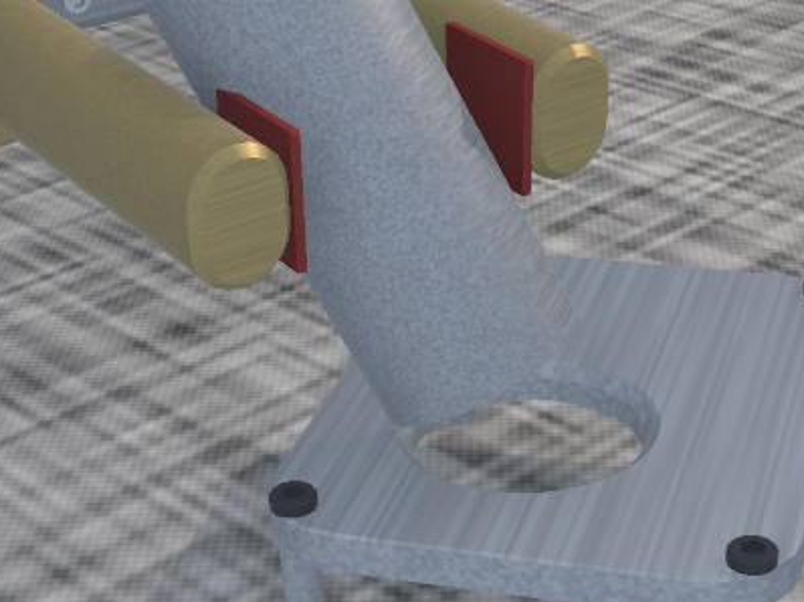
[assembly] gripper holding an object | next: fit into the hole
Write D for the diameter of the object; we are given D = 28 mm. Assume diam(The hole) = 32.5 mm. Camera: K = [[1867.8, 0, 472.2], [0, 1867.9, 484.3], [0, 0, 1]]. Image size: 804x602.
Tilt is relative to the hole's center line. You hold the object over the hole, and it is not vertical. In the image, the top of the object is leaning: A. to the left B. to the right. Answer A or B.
A
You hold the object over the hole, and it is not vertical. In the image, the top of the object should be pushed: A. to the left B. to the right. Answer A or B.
B
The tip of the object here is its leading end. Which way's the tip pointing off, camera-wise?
Toward the camera.
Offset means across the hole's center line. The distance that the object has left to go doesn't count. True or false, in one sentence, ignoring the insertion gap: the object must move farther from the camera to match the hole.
True, it must move farther from the camera.
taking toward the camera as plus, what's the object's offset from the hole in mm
+8.7 mm
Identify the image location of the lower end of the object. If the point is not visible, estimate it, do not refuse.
(482, 365)
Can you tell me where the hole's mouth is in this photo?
(527, 422)
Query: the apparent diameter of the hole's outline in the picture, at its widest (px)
235 px
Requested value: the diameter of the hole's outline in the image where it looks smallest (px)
118 px
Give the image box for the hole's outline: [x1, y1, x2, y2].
[410, 366, 645, 484]
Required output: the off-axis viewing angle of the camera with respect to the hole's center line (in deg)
60 degrees
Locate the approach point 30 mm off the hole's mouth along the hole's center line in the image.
(522, 220)
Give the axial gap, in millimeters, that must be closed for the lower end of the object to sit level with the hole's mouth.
13.9 mm
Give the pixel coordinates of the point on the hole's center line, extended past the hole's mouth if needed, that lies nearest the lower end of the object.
(525, 332)
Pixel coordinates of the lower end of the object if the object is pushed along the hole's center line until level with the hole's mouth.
(486, 456)
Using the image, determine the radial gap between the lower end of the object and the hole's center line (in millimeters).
10.4 mm
